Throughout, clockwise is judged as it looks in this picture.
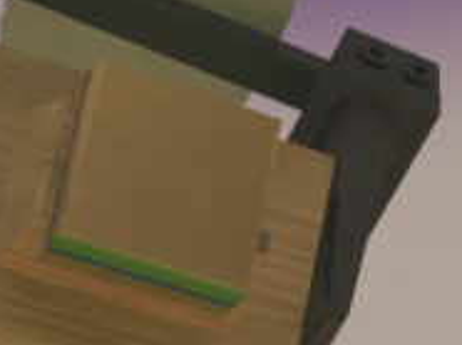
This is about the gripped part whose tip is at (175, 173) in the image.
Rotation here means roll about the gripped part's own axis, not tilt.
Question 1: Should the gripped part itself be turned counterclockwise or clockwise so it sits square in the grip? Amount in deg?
clockwise, 4°
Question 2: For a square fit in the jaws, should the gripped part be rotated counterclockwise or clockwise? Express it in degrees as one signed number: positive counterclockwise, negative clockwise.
-4
